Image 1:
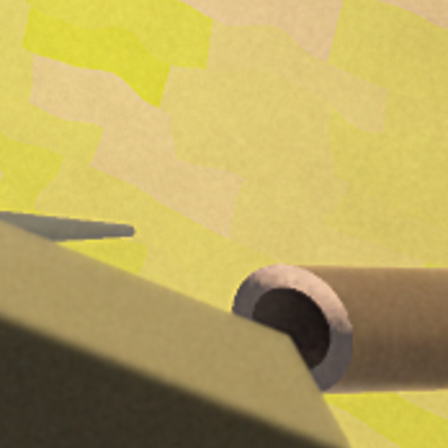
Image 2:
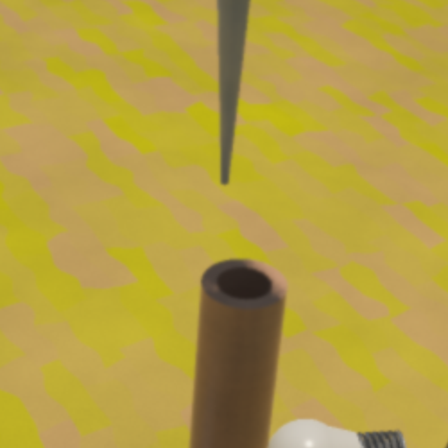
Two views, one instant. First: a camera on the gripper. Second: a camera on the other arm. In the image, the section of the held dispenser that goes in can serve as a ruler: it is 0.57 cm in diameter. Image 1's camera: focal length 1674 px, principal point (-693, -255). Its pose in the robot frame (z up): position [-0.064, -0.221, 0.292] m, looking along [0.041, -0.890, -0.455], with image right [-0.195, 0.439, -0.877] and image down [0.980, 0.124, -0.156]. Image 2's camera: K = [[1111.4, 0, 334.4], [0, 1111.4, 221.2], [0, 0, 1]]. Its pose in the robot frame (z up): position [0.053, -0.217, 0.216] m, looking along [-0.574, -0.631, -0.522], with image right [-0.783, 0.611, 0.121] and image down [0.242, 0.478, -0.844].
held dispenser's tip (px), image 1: (129, 230)
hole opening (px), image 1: (290, 328)
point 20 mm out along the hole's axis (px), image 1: (153, 329)
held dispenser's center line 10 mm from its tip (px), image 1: (59, 229)
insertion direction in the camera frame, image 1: [0.88, 0.16, 0.45]
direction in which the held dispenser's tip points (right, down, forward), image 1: [0.89, 0.14, 0.44]
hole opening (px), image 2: (244, 283)
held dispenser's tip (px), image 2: (224, 183)
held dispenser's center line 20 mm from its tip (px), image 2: (231, 50)
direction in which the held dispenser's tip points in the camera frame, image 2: [-0.09, 0.85, 0.52]
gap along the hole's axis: 7.8 mm
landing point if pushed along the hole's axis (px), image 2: (220, 229)
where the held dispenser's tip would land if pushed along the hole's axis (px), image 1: (180, 232)
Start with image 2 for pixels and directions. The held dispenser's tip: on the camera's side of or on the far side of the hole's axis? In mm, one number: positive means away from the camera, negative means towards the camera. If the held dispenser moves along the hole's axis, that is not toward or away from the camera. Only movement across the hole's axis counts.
12.8
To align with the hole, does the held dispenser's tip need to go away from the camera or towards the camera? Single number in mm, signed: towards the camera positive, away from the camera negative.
12.8
